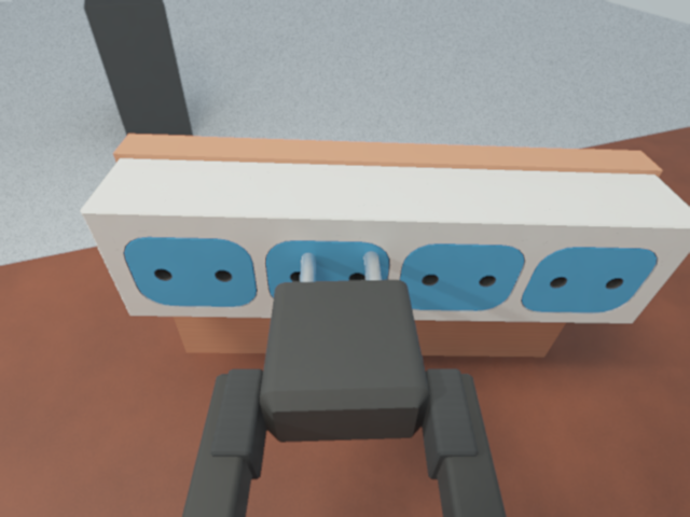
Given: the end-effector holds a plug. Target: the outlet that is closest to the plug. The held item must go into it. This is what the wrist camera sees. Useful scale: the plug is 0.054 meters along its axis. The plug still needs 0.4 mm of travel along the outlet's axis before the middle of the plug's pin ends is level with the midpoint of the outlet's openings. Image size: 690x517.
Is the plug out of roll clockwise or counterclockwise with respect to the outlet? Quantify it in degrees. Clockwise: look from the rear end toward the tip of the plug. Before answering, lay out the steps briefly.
Across its tip, its midline runs from [302, 257] to [377, 255]
Matched to the outlet, that would run from [302, 256] to [377, 257]
So it's rolled about 2° counterclockwise
Final answer: Counterclockwise, 2°
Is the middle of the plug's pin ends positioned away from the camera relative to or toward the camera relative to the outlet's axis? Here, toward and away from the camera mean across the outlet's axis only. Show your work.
Tip at [340, 256], outlet at [327, 278]
Gap along the axis ≈ 0.4 mm
Pushed straight in, it lands at [340, 255]
Its miss has a component of 22.4 px toward the camera
Scale that way ≈ 2.28 px/mm
Offset = 22.4 / 2.28 = 9.8 mm
Final answer: Toward
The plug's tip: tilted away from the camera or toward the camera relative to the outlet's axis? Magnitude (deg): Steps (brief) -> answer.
If it were straight, the plug would be seen about 42° from end-on
It's seen about 40° from end-on
Its rear end leans 42 - 40 = 2° toward the camera, so its tip points away from the camera
Final answer: Away, 2°
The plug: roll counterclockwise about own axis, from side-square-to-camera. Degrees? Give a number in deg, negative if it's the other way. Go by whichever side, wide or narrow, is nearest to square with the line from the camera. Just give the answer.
-1
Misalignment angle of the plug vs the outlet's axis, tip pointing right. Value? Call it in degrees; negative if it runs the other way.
-1
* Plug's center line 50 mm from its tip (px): [345, 406]
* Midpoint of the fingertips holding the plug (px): [344, 384]
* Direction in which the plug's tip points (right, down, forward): [-0.03, -0.65, 0.76]
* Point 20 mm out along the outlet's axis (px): [326, 327]
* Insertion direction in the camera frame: [-0.02, -0.67, 0.74]
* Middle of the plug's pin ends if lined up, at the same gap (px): [327, 278]
